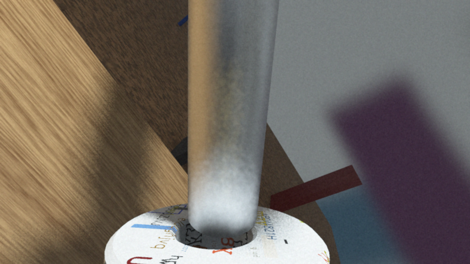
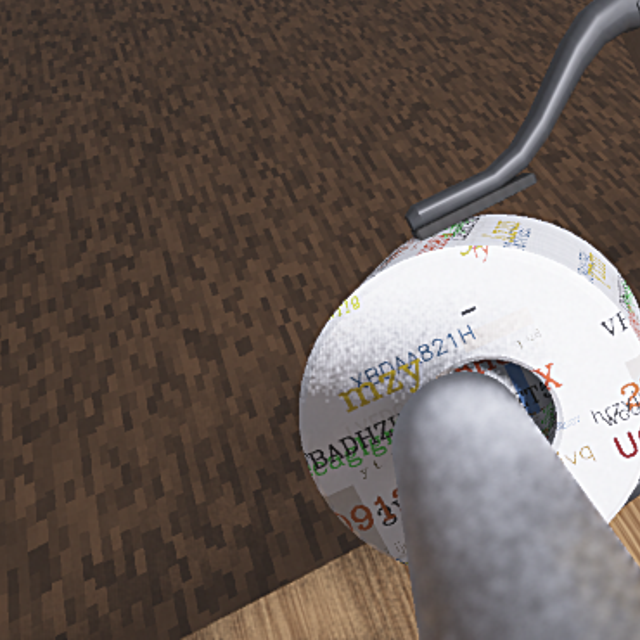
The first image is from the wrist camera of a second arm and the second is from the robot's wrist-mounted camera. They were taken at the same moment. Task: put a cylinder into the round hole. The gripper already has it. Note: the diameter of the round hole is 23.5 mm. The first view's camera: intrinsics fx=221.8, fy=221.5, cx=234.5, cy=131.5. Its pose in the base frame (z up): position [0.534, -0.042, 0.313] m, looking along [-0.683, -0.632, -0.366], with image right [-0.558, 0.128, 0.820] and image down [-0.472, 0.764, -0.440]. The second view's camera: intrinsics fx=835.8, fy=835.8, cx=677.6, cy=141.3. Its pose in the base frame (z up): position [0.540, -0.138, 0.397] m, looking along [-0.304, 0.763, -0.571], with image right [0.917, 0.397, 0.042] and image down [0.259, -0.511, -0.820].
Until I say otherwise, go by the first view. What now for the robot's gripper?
Swing the cylinder's back end 19 degrees farther from the camera, pivoting on its tip. Move the cylinder 2.1 mm left and 4.1 mm closer to the camera. Then push it straight in.
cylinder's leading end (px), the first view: [222, 212]
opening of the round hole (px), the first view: [215, 229]
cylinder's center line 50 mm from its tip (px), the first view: [231, 50]
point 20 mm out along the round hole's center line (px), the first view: [218, 163]
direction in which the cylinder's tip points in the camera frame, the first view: [-0.06, 0.96, 0.28]
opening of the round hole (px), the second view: [490, 425]
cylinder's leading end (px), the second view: [459, 436]
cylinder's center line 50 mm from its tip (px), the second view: [511, 563]
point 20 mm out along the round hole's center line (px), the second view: [472, 485]
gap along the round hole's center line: 3.8 mm
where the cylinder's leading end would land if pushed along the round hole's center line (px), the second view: [463, 426]
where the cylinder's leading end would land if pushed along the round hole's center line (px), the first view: [221, 224]
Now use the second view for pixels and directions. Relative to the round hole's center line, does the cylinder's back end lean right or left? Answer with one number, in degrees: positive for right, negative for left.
+13
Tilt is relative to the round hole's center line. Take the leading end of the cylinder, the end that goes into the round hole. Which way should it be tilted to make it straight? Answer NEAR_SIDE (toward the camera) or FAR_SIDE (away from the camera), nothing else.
NEAR_SIDE
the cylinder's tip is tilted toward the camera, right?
no
